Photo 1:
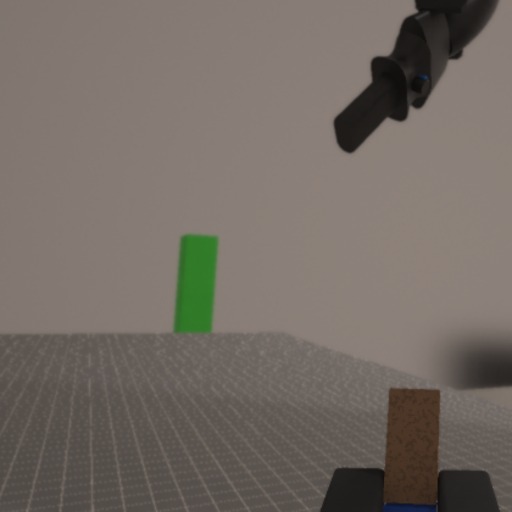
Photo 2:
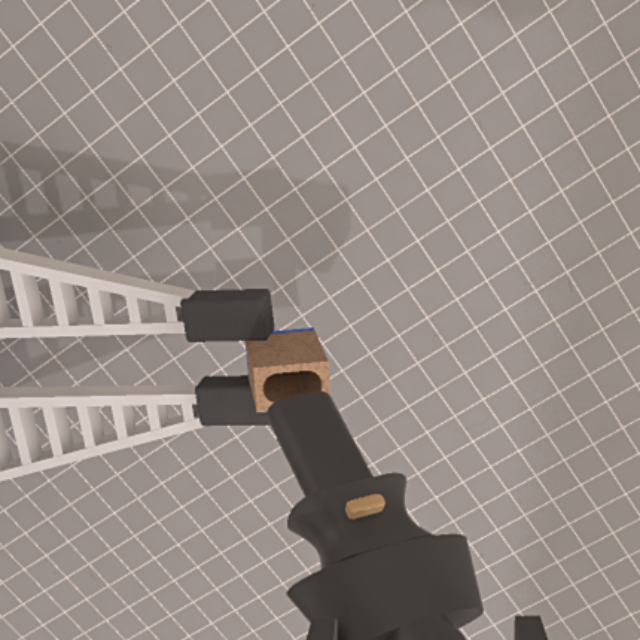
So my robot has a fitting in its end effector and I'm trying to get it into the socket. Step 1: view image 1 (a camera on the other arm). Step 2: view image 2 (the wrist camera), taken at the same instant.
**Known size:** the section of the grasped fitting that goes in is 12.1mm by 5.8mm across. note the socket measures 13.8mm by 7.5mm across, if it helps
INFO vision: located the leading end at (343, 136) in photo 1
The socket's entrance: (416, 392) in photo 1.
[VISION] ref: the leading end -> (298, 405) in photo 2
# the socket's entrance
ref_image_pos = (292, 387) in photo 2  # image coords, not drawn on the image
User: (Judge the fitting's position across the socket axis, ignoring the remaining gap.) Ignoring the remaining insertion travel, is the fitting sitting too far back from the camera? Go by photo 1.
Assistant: No.
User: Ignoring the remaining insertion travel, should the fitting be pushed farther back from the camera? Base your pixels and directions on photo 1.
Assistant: Yes.
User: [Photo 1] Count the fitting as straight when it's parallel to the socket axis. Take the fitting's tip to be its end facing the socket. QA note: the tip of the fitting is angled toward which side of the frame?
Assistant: Left
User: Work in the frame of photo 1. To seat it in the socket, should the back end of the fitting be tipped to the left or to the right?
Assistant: left
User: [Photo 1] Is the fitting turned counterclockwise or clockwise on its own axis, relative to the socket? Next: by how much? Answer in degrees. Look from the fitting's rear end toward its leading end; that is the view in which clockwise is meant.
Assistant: 4 degrees clockwise
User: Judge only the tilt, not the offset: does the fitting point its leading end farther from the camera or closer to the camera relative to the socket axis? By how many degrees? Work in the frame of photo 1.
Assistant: 12 degrees closer
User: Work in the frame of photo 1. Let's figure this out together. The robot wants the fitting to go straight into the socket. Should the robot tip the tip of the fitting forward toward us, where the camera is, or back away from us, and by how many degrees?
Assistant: Back away from us, 12 degrees.
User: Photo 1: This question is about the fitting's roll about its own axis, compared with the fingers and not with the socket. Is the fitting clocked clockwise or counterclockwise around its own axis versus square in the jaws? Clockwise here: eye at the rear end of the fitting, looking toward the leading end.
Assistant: Clockwise
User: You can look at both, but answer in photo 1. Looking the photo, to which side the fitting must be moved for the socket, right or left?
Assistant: Right
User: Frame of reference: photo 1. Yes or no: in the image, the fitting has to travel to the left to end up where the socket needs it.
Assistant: No
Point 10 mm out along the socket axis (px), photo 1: (418, 348)
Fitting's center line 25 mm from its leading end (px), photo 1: (396, 83)
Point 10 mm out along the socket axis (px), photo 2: (297, 403)
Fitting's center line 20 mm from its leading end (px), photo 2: (344, 496)
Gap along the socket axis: 63.3 mm
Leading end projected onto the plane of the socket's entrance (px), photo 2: (262, 298)
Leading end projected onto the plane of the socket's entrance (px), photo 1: (319, 386)
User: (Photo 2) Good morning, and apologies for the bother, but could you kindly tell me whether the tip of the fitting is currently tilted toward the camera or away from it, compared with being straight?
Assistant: Toward
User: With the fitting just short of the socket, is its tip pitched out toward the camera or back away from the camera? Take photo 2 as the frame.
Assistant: Out toward the camera
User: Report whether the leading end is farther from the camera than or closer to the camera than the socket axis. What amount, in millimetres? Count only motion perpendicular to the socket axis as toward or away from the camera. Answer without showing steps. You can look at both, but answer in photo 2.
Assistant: 22.0 mm closer
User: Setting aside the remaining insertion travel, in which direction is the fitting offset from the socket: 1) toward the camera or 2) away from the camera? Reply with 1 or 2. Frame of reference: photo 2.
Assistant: 1
